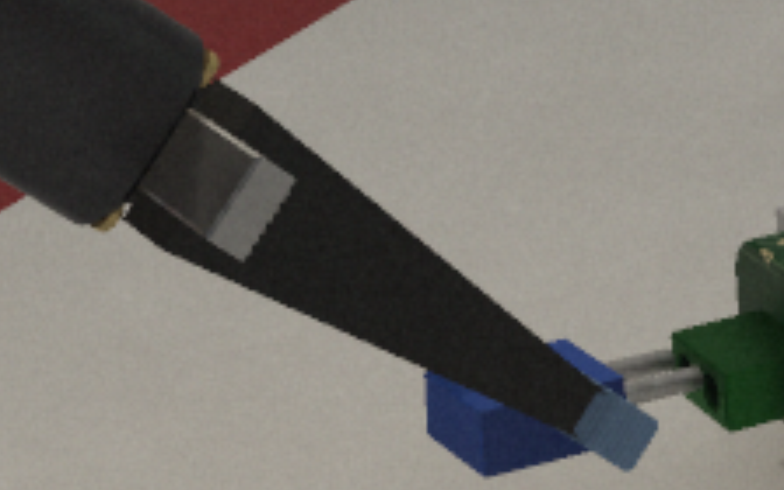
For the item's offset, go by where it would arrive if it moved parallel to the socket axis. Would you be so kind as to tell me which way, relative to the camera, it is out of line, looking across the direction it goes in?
Away from the camera

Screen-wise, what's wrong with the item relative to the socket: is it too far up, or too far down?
It's too far up on the screen.

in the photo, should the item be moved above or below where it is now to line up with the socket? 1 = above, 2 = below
2

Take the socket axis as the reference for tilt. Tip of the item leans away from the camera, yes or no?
Yes
